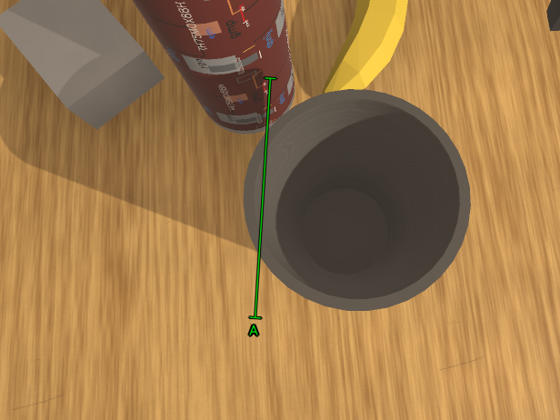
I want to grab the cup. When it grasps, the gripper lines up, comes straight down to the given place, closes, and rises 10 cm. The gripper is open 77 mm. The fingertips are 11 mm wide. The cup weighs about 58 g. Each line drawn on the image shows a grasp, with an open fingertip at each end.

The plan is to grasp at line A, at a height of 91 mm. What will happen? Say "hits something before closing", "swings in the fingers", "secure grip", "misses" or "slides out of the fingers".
misses
